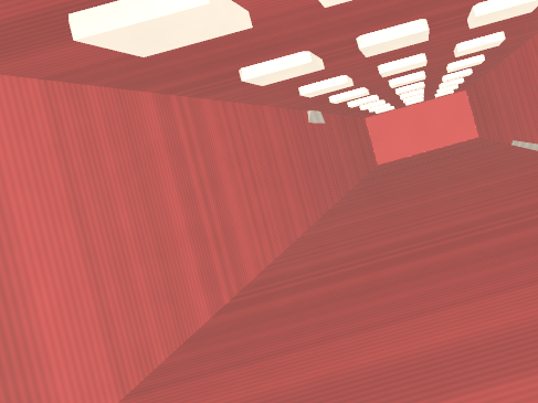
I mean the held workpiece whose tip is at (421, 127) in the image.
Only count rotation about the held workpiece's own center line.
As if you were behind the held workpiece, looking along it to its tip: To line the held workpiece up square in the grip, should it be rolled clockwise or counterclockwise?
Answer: Clockwise

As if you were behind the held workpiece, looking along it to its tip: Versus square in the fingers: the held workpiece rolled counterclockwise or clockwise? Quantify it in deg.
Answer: 15° counterclockwise

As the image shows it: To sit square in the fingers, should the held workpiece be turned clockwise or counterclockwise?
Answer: Clockwise

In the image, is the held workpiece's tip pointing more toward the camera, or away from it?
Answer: Away
